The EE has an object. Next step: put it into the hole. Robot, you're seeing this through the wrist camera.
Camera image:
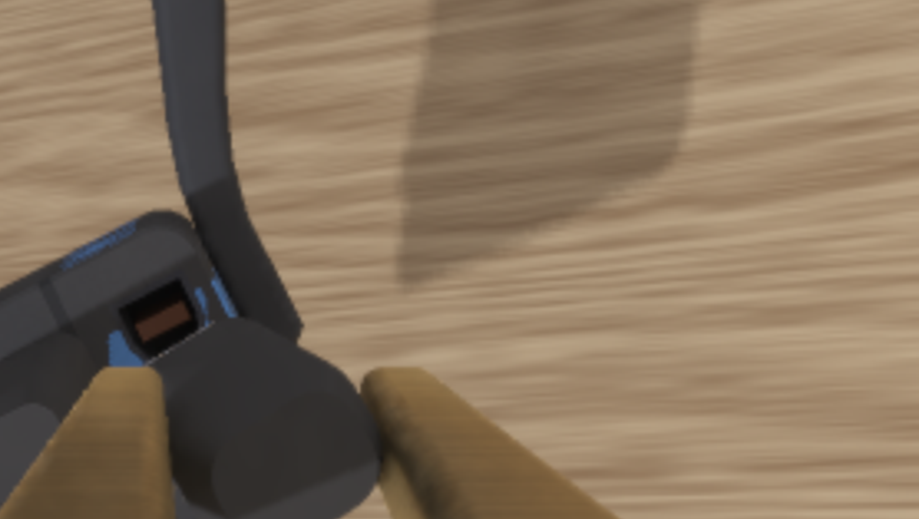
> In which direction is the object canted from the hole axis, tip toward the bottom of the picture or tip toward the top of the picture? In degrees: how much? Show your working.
Tip at (196, 380)
50 mm back along its center line: (286, 464)
If it were straight, that would be at (204, 505)
The difference has a component of 41.1 px toward the top of the picture
At about 15.54 px/mm, that's 41.1 / 15.54 = 2.6 mm
Its back end leans asin(2.6 / 50) = 3° that way, so its tip points toward the bottom of the picture
Answer: Down, 3 degrees
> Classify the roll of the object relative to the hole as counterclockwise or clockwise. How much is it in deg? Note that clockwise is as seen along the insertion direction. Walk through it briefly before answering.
Across its tip, its midline runs from (158, 403) to (233, 356)
Matched to the hole, that would run from (157, 401) to (234, 359)
So it's rolled about 3° counterclockwise
Answer: Counterclockwise, 3 degrees
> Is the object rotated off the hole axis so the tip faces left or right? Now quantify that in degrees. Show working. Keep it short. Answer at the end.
Tip at (196, 380)
50 mm back along its center line: (286, 464)
If it were straight, that would be at (204, 505)
The difference has a component of 82.9 px right
At about 15.03 px/mm, that's 82.9 / 15.03 = 5.5 mm
Its back end leans asin(5.5 / 50) = 6° that way, so its tip points left
Answer: Left, 6 degrees
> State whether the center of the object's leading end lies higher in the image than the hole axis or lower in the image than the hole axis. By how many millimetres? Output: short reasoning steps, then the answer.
Tip at (196, 380), hole at (162, 322)
Gap along the axis ≈ 65.7 mm
Pushed straight in, it lands at (190, 291)
Its miss has a component of 31.5 px toward the top of the picture
Scale that way ≈ 8.3 px/mm
Offset = 31.5 / 8.3 = 3.8 mm
Answer: Higher, 3.8 mm
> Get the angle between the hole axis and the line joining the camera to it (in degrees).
8 degrees
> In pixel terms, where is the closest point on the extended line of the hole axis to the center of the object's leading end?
(159, 422)
